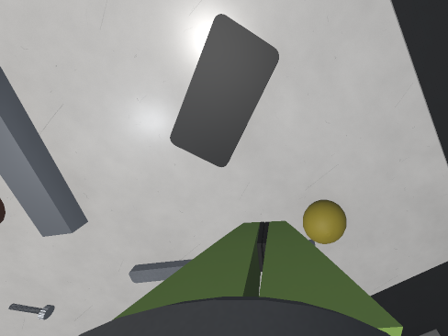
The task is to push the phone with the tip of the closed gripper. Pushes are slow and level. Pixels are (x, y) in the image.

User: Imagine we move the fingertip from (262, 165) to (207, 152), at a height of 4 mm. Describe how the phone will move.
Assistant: It slides, and turns clockwise by about 25° (seen from above).
